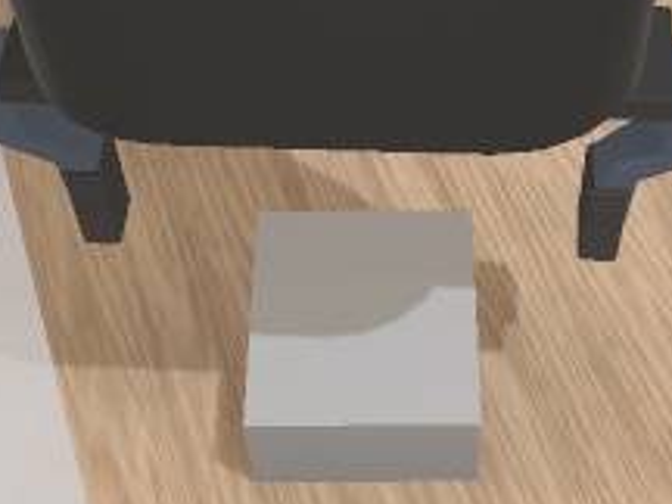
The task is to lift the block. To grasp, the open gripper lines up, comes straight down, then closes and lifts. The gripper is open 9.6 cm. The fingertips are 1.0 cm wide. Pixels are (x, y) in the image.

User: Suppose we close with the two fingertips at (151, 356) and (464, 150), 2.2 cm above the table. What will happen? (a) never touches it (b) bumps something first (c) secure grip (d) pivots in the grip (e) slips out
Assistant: e
